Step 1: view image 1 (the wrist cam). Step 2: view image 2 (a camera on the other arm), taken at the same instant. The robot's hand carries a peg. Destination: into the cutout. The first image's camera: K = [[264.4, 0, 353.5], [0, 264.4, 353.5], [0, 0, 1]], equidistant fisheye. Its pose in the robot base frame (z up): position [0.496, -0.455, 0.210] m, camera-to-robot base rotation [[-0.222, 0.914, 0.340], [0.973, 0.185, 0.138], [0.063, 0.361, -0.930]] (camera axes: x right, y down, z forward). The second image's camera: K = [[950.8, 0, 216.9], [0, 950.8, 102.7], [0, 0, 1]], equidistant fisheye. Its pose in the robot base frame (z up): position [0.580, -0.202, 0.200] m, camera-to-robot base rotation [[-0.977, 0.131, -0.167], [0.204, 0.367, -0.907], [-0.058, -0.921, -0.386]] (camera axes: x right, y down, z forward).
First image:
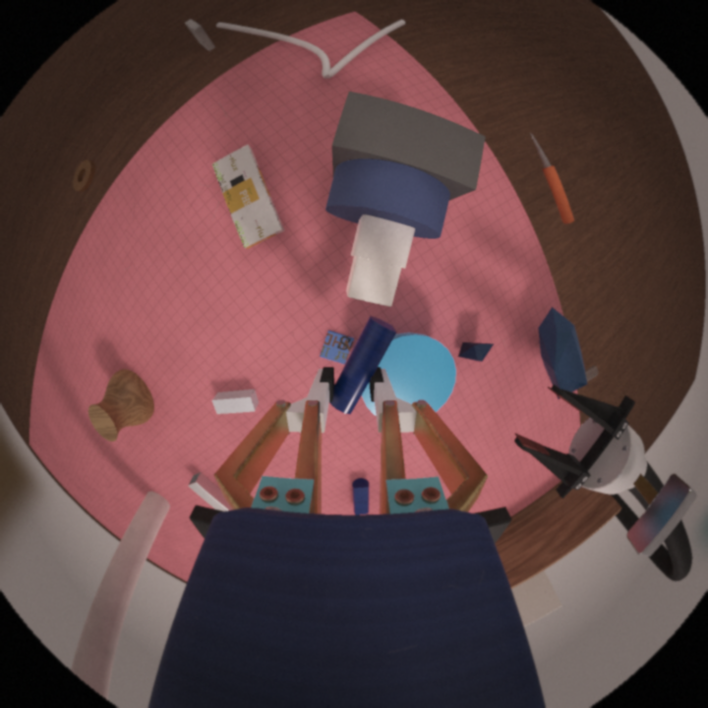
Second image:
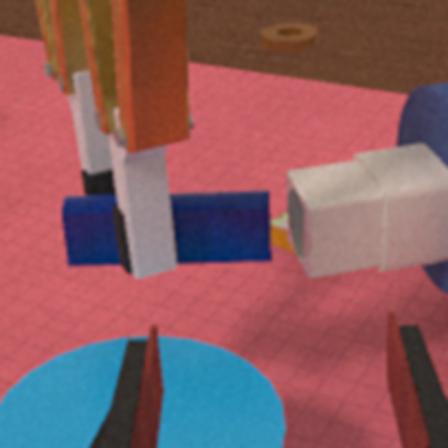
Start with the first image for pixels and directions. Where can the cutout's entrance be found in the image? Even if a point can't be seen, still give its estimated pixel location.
[367, 298]
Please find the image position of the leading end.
[385, 324]
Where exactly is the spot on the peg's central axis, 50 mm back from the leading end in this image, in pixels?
[347, 396]
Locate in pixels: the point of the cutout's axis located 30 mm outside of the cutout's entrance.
[355, 346]
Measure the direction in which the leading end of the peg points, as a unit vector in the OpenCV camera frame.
[0.44, -0.85, -0.29]
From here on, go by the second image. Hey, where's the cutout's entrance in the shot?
[297, 224]
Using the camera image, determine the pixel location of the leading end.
[270, 225]
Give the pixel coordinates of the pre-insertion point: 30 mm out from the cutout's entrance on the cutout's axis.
[196, 240]
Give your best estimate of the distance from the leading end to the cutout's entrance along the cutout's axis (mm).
11.0 mm
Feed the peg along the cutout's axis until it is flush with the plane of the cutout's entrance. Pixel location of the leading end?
[309, 219]
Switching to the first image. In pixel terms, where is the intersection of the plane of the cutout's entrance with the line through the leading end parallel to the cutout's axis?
[390, 305]
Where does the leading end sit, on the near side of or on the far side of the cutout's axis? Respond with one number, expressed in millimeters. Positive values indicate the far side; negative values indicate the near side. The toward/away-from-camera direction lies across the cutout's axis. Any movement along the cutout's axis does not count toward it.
-5.9
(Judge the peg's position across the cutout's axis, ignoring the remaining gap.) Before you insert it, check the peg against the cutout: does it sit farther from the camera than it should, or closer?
Closer
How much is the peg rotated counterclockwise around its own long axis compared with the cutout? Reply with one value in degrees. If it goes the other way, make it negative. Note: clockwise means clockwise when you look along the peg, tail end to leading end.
4
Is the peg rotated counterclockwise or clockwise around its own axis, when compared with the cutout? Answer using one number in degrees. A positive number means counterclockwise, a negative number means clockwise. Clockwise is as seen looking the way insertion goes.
4
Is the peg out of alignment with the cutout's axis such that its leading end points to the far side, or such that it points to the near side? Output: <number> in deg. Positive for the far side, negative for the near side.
3
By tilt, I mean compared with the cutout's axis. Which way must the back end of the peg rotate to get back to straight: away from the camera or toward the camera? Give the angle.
Away from the camera, 3°
